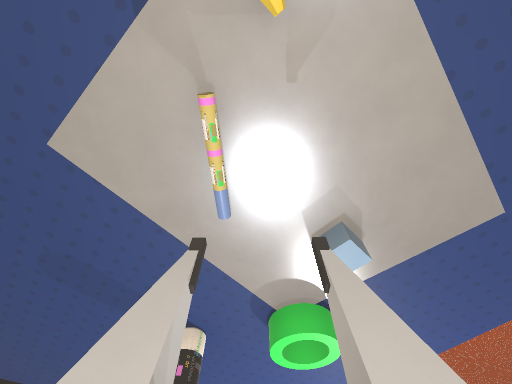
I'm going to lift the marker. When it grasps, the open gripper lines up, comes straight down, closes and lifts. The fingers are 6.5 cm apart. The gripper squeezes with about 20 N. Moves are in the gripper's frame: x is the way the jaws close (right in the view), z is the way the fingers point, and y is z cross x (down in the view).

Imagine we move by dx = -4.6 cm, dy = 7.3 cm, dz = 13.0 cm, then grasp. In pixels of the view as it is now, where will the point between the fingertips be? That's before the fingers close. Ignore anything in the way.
(221, 213)

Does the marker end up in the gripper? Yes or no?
Yes

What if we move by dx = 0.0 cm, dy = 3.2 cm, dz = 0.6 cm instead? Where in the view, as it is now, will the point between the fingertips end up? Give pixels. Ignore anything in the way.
(259, 268)

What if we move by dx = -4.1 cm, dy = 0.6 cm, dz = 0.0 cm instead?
(194, 248)
